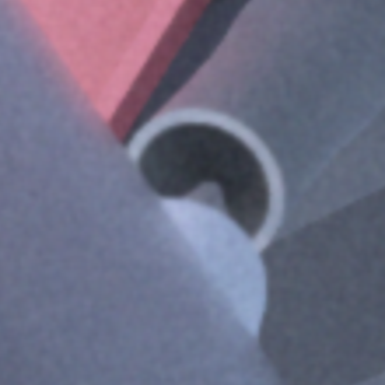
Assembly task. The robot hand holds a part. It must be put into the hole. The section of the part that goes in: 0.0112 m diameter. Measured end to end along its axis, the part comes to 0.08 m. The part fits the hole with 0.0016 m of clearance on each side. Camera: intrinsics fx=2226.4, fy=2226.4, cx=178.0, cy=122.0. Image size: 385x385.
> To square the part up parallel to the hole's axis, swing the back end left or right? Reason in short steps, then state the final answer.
Tip at (210, 192)
10 mm back along its center line: (194, 234)
If it were straight, that would be at (177, 231)
The difference has a component of 16.3 px right
At about 10.32 px/mm, that's 16.3 / 10.32 = 1.6 mm
Its back end leans asin(1.6 / 10) = 9° that way, so its tip points left
Answer: left

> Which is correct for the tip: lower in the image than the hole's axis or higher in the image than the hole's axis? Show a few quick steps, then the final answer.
Tip at (210, 192), hole at (201, 189)
Gap along the axis ≈ 5.3 mm
Pushed straight in, it lands at (226, 173)
Its miss has a component of 19.5 px up in the image
Scale that way ≈ 9.33 px/mm
Offset = 19.5 / 9.33 = 2.1 mm
Answer: higher

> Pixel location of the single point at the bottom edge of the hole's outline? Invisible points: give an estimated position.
(201, 255)

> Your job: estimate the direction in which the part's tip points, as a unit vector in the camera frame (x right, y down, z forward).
[0.16, -0.36, 0.92]

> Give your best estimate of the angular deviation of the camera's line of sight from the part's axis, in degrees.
25

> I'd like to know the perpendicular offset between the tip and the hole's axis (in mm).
3.3
